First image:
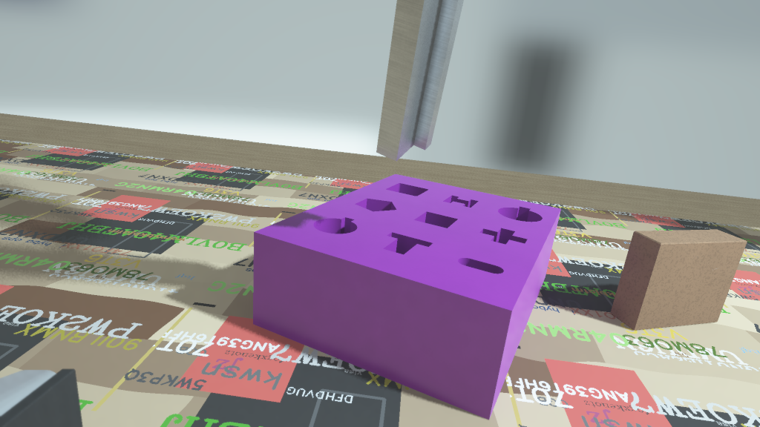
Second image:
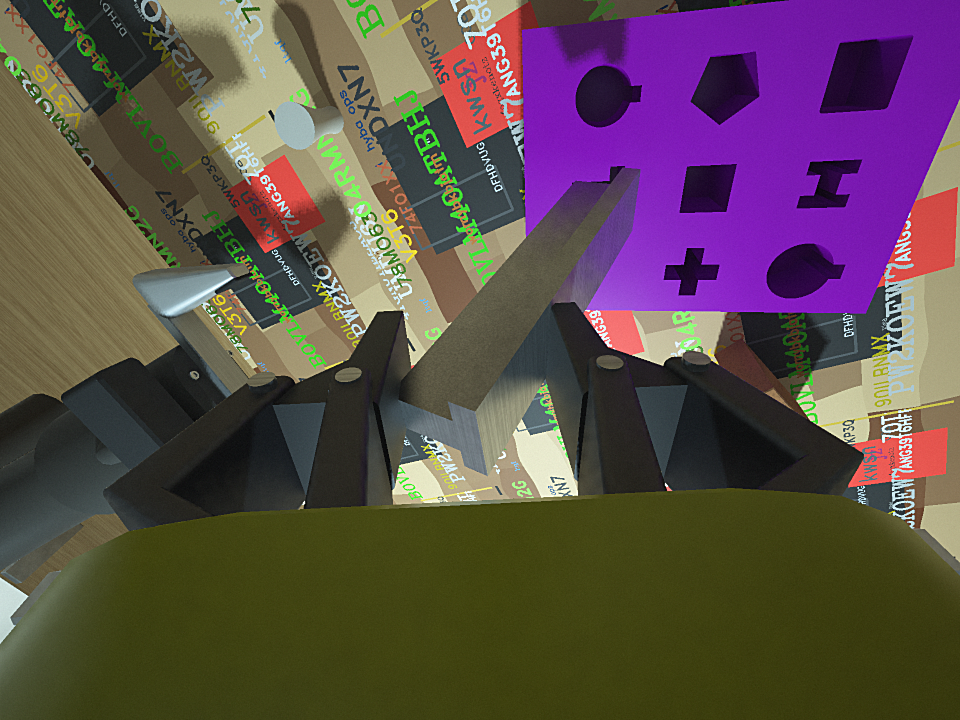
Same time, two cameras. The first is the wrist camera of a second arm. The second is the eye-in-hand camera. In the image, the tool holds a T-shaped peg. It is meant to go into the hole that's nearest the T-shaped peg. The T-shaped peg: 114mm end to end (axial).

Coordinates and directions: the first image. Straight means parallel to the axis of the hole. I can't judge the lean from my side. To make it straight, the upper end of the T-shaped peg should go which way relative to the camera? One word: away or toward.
away
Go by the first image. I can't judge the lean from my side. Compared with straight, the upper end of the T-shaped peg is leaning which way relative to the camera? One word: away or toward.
toward
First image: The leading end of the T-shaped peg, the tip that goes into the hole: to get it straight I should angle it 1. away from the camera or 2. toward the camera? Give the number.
2
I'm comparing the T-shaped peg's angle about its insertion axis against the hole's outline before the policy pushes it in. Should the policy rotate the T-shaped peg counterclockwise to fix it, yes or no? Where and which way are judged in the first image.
Yes.
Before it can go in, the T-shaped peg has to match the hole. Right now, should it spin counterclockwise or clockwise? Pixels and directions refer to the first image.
counterclockwise
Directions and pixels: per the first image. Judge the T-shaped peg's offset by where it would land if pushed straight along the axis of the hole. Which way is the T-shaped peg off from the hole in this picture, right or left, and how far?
Left, 7.5 mm
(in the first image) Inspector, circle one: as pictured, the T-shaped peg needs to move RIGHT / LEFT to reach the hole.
Right
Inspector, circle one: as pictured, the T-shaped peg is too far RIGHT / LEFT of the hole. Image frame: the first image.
Left
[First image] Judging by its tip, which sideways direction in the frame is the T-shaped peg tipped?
Left
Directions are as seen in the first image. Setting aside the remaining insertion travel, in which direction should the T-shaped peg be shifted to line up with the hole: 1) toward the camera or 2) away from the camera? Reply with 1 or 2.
1
